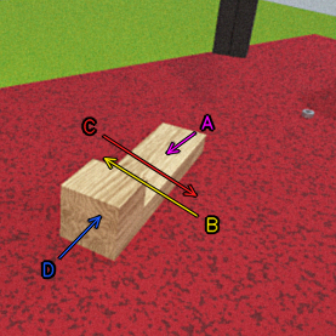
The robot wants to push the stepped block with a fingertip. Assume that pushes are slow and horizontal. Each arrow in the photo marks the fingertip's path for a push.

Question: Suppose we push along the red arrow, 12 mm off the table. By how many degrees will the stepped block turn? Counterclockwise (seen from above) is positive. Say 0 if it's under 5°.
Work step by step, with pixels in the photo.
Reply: The push goes from (103, 136) to (195, 195).
In the photo, it goes mostly right.
The center of mass is at (135, 182).
The push's line passes above the center of mass.
Pushing right, above the center of mass, turns it clockwise.
Answer: -54
